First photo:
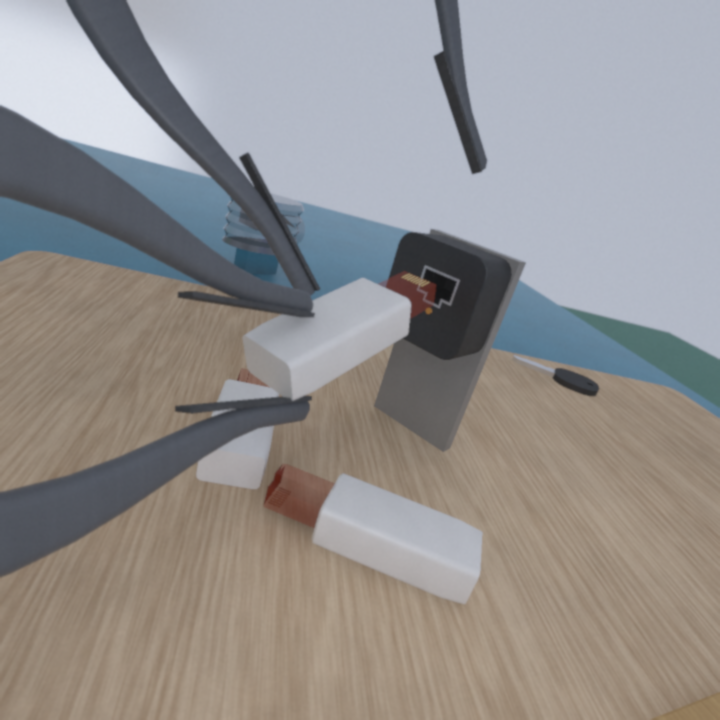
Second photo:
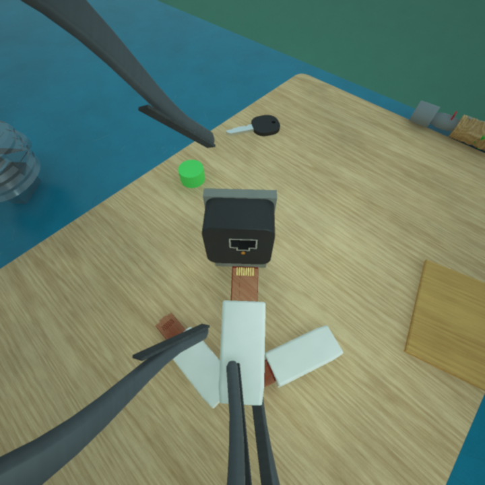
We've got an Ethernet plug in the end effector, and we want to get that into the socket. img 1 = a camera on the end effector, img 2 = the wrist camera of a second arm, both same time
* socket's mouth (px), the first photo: (437,285)
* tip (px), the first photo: (419,287)
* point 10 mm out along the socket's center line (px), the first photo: (420,285)
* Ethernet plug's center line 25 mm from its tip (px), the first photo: (359,319)
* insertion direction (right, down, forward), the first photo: [0.64, -0.15, 0.75]
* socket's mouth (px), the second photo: (243,243)
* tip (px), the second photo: (245,267)
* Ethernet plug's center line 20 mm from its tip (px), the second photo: (243,312)
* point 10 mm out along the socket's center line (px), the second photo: (242,262)
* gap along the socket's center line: 12.4 mm
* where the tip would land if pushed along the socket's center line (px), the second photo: (246,244)
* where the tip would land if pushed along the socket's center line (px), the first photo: (441,287)
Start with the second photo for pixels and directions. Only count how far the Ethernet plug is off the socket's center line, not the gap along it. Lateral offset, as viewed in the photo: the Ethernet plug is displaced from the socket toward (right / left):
Right
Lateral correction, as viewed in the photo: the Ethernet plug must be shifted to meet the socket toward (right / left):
Left
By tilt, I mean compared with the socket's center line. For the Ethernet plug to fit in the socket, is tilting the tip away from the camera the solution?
Yes
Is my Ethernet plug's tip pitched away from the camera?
No.
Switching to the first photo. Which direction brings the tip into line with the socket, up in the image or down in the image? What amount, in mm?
0.6 mm up
